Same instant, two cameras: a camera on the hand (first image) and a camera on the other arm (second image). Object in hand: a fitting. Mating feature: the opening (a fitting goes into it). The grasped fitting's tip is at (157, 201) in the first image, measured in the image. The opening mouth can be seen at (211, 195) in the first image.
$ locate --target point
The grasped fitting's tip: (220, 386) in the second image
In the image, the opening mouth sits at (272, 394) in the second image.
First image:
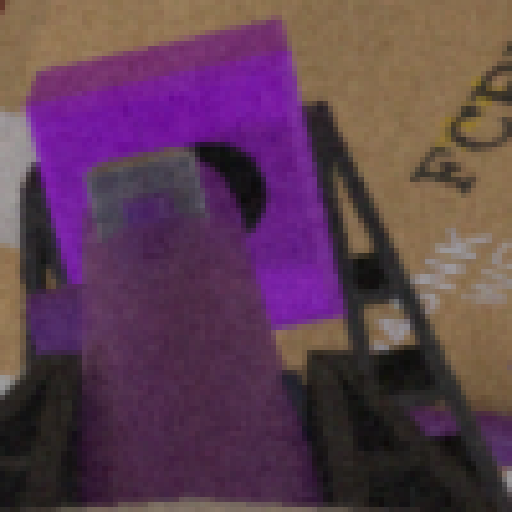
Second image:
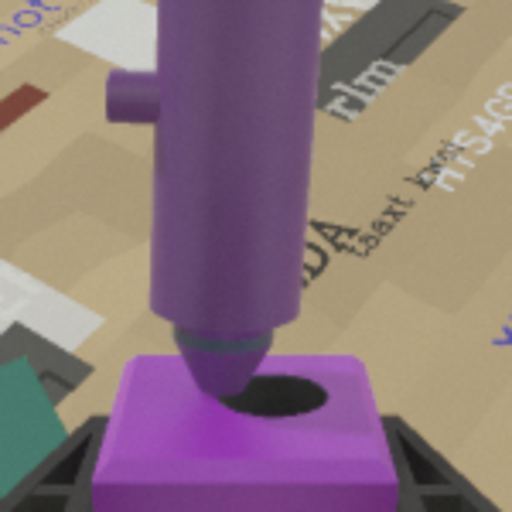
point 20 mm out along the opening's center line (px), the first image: (214, 268)
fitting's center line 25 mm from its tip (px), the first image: (170, 297)
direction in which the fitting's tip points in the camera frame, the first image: [-0.03, -0.30, 0.95]
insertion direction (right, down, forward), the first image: [0.02, -0.30, 0.95]
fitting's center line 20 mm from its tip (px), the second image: (231, 174)
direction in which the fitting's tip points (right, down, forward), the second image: [-0.06, 0.94, 0.34]
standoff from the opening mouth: 1 mm
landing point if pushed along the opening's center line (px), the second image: (220, 391)
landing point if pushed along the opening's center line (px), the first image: (157, 199)
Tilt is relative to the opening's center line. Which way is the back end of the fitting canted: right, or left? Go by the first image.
It's canted right.
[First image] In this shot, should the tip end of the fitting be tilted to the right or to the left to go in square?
It should be tilted to the right.
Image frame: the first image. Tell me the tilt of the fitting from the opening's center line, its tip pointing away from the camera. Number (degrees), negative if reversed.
0
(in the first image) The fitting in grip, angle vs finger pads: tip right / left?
left
